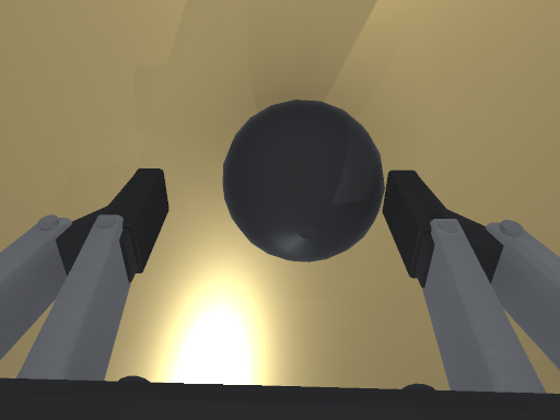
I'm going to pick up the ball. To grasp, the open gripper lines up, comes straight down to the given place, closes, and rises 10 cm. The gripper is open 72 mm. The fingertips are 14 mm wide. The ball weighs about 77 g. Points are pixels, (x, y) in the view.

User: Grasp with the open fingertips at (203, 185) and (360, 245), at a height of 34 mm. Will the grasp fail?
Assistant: No
